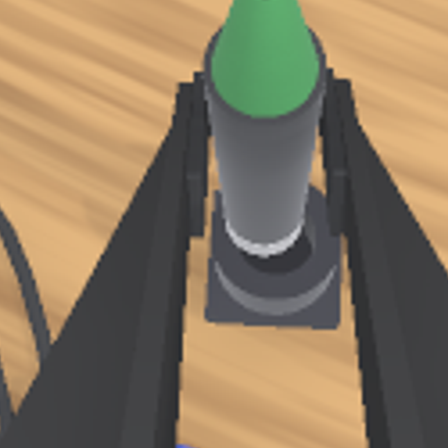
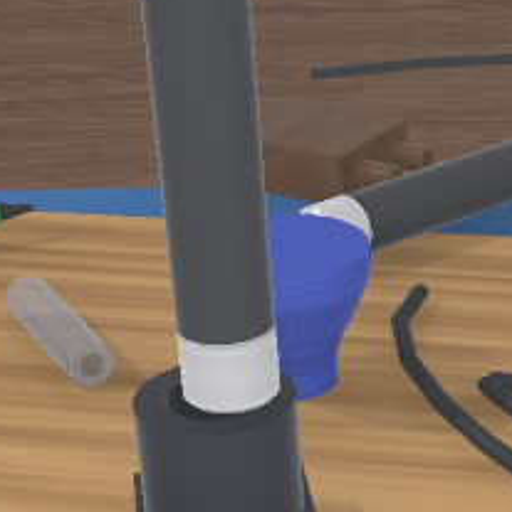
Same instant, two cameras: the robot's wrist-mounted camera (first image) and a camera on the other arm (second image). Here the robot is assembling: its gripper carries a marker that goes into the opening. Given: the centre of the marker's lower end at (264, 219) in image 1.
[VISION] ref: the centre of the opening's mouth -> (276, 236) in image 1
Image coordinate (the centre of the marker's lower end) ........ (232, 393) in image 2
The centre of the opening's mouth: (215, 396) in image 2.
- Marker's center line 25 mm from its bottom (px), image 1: (264, 192)
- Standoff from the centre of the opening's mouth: 1.9 mm
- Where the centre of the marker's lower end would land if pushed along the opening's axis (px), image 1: (264, 221)
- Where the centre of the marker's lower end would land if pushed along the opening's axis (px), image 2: (233, 403)
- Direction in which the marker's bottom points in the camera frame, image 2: [0.02, 0.89, 0.45]
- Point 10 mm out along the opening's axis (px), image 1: (276, 225)
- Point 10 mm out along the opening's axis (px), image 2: (210, 345)
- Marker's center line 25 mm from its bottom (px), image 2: (220, 261)
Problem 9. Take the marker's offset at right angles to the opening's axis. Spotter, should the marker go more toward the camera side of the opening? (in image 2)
No
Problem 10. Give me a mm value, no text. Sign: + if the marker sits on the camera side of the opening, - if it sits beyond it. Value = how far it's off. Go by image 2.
3.1
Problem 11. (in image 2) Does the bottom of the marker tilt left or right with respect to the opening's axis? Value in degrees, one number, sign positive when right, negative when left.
0
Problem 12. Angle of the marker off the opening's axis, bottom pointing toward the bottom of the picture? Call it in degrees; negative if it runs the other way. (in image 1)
-1
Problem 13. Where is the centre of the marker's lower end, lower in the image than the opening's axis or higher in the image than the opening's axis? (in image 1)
Higher
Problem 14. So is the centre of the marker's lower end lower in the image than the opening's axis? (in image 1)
No
